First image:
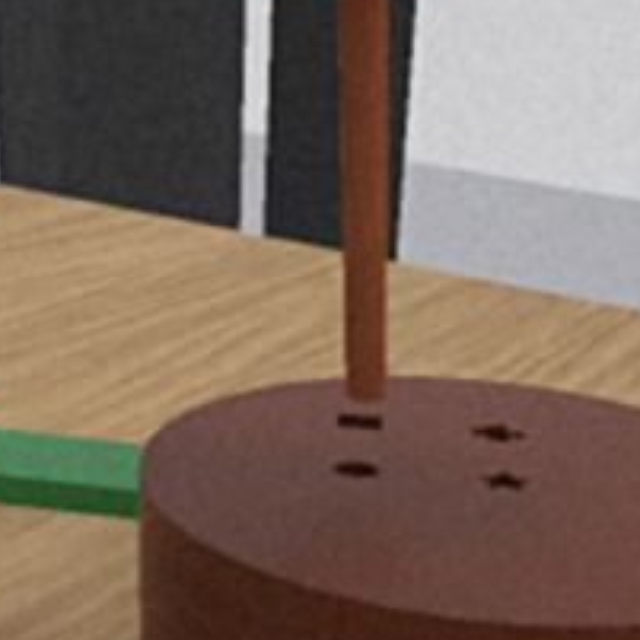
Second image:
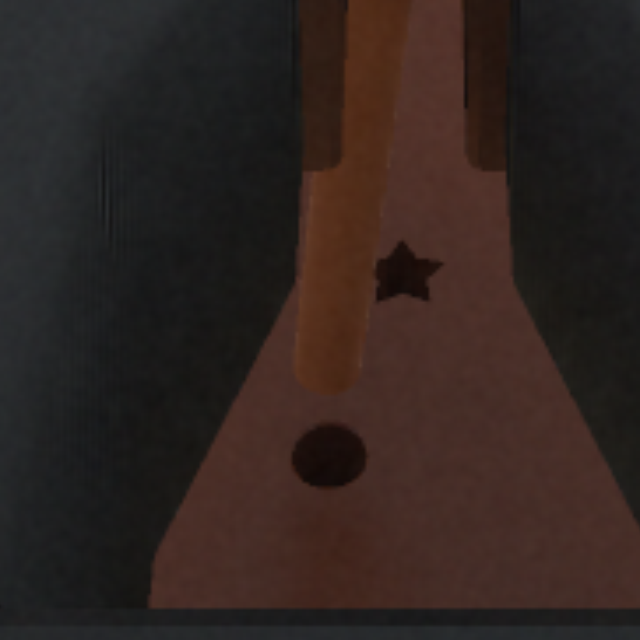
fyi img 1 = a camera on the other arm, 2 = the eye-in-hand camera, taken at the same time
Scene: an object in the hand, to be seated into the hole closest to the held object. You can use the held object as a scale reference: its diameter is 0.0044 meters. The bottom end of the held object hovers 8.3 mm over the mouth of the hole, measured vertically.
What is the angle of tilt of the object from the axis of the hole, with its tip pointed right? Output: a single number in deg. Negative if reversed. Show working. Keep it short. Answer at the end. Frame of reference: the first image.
Tip at (365, 394)
30 mm back along its center line: (363, 94)
If it were straight, that would be at (387, 88)
The difference has a component of 23.3 px left
At about 10.41 px/mm, that's 23.3 / 10.41 = 2.2 mm
Its top leans asin(2.2 / 30) = 4° that way, so its tip points right
Answer: 4
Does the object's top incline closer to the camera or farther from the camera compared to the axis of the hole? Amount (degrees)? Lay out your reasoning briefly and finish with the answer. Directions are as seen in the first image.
If it were straight, the object would be seen about 73° from end-on
It's seen about 67° from end-on
Its top leans 73 - 67 = 6° closer to the camera, so its tip points farther from the camera
Answer: Closer, 6°
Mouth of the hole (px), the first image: (355, 469)
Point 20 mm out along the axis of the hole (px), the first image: (368, 281)
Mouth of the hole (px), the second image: (329, 454)
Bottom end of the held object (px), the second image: (327, 365)
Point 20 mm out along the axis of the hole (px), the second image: (322, 244)
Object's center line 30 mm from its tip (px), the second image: (365, 53)
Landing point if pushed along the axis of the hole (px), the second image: (329, 448)
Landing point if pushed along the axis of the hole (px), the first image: (360, 469)
